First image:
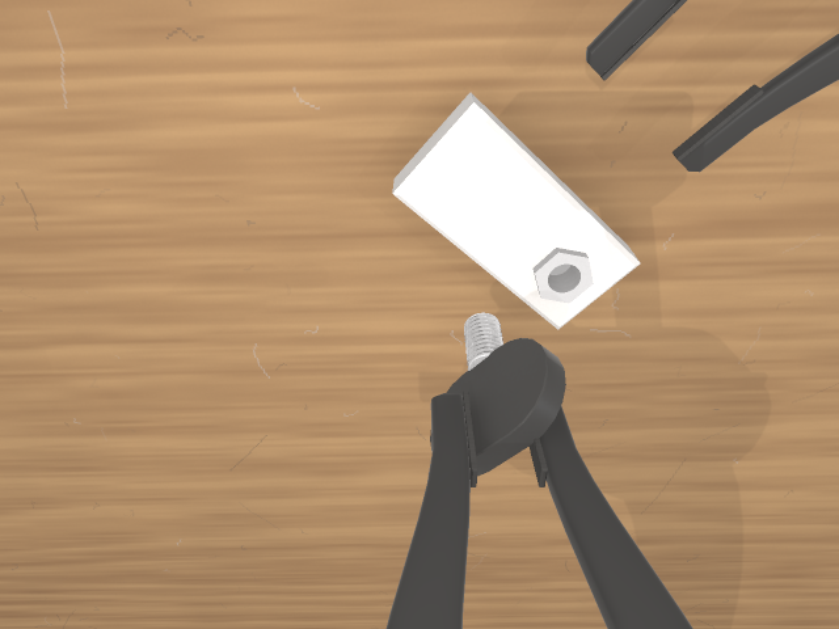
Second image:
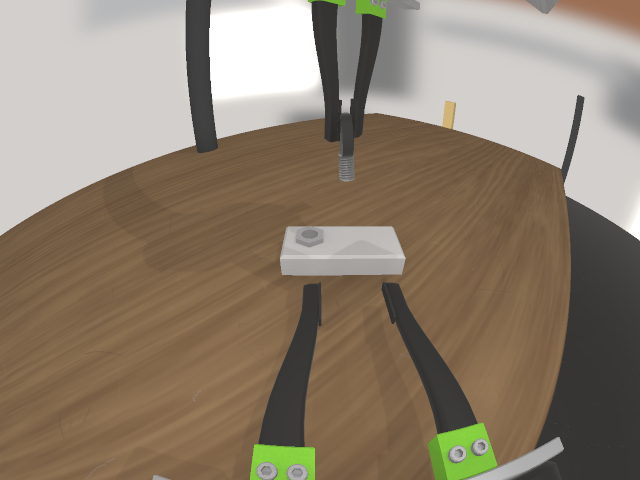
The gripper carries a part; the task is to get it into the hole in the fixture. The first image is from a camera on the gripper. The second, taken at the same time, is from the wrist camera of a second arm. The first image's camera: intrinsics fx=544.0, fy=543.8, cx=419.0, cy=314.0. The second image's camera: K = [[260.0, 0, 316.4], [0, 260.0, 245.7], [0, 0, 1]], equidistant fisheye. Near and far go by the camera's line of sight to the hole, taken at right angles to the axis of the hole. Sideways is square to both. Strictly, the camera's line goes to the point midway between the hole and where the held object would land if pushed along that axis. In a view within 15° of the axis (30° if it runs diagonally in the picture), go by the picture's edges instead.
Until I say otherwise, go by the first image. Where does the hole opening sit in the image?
(564,278)
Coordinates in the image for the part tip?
(481,326)
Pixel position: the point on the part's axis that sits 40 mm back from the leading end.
(497,446)
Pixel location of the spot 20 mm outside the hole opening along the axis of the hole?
(579,313)
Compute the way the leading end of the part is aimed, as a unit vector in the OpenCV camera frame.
[0.00, -0.63, 0.78]
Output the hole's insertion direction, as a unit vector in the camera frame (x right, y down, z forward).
[0.00, -0.55, 0.83]
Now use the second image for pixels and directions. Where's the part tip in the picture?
(346,179)
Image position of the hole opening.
(309,234)
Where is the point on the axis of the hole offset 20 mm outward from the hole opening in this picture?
(308,205)
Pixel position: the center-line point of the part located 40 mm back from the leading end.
(344,116)
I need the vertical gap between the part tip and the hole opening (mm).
30.0 mm
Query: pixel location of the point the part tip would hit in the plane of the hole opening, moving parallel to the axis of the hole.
(345,219)
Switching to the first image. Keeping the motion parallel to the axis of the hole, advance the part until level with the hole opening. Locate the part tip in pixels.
(472,271)
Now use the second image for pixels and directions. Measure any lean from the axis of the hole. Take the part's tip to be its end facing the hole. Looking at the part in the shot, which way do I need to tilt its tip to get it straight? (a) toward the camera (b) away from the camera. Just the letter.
b
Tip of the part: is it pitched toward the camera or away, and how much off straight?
Toward, 4°
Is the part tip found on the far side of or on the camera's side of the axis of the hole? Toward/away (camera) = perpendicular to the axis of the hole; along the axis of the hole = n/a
Far side
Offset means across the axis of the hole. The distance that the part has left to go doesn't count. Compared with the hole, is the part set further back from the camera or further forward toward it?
Further back
